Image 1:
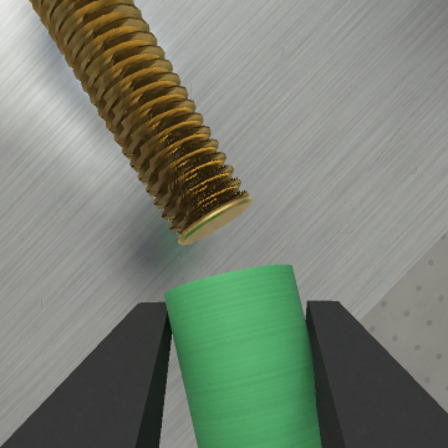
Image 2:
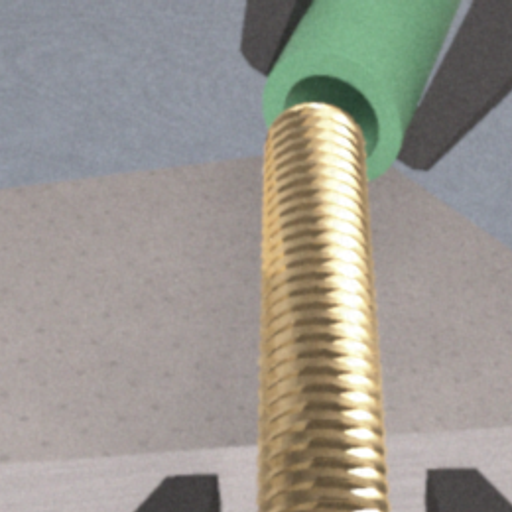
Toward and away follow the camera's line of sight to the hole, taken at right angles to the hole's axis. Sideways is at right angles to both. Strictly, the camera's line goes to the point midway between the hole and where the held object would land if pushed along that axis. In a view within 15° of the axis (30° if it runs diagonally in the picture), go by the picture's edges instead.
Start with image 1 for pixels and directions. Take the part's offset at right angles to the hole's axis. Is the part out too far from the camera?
No
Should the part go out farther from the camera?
Yes
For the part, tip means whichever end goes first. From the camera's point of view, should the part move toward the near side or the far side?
Toward the far side.
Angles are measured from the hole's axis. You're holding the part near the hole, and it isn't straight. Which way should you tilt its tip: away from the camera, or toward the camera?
toward
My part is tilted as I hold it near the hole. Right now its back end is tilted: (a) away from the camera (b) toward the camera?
b
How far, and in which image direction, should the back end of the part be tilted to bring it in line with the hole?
18.5° to the right
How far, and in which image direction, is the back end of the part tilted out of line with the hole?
18.5° to the left
